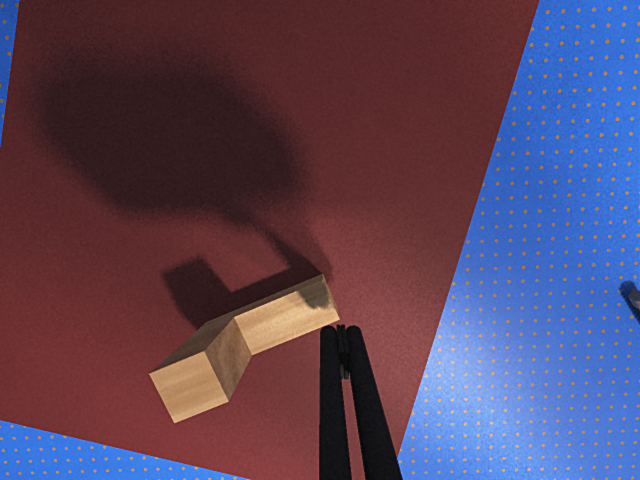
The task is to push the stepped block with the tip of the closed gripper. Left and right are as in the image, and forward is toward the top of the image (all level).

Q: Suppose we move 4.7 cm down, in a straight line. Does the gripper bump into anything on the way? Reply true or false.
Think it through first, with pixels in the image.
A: Path of the gripper's tip: (340, 336) to (335, 305)
Height above the table: 3.9 cm to -0.7 cm
After 2.2 cm, a finger hits the stepped block at (323, 326).
Answer: true

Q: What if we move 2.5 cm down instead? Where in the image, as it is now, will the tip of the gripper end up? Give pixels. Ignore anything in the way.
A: (337, 317)

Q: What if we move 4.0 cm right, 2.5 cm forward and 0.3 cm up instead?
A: (420, 292)
